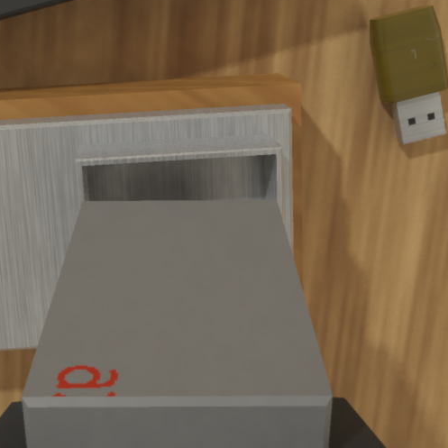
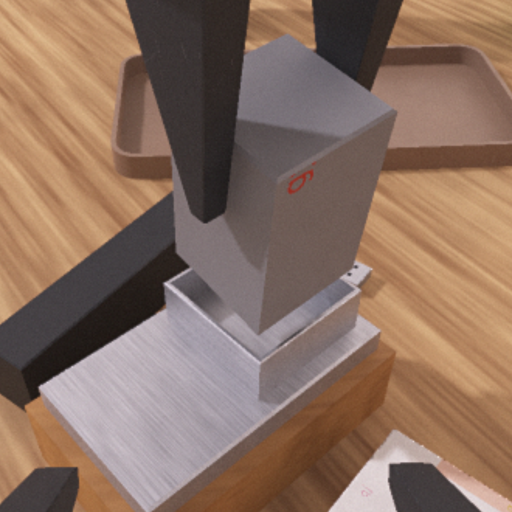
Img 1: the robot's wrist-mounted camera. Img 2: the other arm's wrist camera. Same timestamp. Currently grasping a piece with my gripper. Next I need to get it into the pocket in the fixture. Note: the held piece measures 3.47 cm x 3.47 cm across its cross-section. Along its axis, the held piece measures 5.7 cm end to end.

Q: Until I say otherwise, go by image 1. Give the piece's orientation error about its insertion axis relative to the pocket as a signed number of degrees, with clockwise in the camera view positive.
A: 2°
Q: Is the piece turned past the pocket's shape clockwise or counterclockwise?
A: clockwise
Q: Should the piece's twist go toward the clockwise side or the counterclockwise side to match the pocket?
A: counterclockwise
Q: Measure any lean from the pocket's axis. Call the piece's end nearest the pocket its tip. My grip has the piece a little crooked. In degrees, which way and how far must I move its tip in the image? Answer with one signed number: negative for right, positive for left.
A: 6°
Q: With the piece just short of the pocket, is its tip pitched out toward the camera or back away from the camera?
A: Out toward the camera
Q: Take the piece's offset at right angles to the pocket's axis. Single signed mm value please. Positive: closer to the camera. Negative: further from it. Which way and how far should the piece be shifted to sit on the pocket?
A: 1.7
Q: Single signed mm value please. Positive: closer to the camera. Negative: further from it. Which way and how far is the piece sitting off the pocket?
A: -1.7
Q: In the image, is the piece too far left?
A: Yes
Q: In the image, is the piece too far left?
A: Yes
